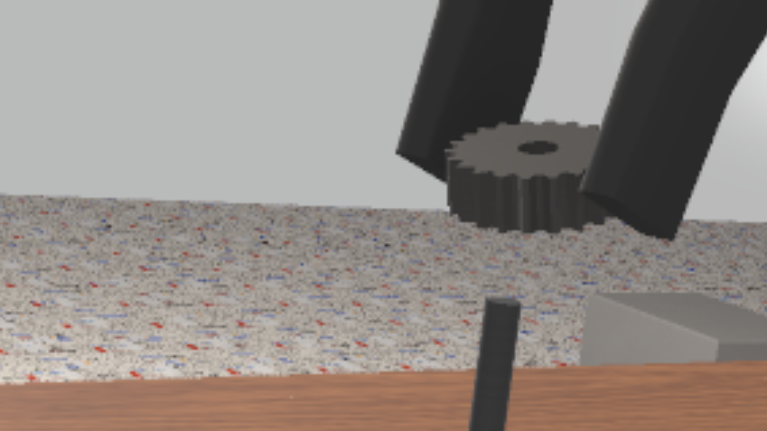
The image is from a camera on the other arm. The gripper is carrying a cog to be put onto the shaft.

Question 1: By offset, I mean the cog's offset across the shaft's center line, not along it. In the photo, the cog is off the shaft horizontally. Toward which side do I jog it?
The left side
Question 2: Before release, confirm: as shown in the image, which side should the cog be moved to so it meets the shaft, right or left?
Left
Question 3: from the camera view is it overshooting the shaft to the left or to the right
to the right
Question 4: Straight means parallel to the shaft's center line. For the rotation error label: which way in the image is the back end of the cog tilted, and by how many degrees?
Left, 9°
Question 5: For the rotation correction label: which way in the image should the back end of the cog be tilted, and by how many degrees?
Right, 9°
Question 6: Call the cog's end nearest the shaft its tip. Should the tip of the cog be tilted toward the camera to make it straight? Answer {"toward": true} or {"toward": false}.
{"toward": true}
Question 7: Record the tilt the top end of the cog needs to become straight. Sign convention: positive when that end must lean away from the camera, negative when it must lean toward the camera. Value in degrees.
13°
